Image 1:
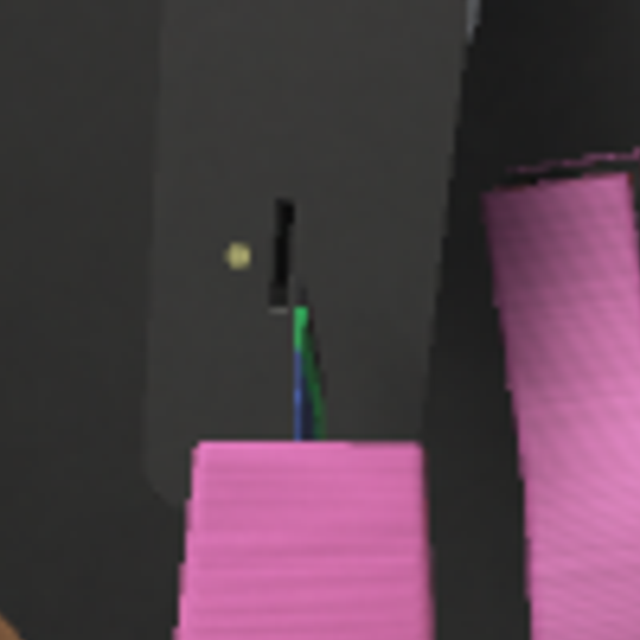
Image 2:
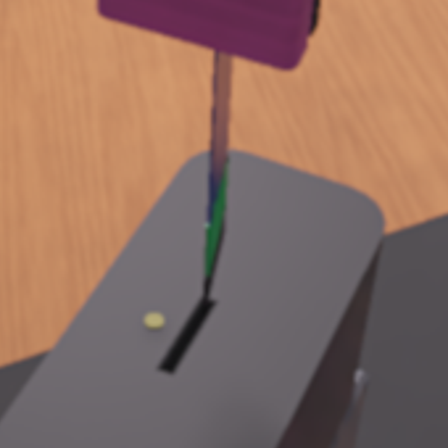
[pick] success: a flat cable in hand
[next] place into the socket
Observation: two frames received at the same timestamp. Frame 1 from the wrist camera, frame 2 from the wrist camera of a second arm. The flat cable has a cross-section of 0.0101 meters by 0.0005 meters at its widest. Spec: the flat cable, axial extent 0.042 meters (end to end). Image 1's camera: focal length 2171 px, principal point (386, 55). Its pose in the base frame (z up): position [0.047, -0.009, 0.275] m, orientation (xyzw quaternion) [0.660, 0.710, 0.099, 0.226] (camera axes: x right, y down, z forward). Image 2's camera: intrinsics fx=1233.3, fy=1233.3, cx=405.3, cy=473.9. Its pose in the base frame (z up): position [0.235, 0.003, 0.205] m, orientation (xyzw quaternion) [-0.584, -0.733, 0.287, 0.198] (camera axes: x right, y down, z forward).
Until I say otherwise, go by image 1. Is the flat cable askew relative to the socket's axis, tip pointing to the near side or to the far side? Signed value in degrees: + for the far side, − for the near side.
0
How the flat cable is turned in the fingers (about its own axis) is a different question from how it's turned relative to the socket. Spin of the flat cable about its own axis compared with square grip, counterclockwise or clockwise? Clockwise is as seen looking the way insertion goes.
Counterclockwise
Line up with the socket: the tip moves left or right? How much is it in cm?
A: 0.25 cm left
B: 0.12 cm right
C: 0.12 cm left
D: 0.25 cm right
A
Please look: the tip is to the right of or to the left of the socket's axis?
Right
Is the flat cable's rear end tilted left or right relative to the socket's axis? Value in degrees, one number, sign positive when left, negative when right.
0
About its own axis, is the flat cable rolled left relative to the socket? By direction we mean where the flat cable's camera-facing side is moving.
Yes
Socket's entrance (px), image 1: (283, 257)
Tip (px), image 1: (310, 329)
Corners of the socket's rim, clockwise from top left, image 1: (279, 202), (295, 203), (287, 310), (271, 309)
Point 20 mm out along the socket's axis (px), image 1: (277, 395)
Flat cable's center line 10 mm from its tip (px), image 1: (309, 401)
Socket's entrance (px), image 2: (188, 334)
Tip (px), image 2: (213, 269)
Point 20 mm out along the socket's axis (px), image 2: (192, 184)
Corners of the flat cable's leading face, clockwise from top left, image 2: (220, 234), (224, 235), (207, 306), (202, 305)
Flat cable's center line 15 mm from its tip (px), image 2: (219, 145)
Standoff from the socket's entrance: 1.05 cm
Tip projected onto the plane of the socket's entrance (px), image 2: (210, 343)
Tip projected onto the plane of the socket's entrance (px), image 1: (312, 259)
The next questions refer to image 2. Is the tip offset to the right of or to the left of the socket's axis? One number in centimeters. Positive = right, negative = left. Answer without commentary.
0.23
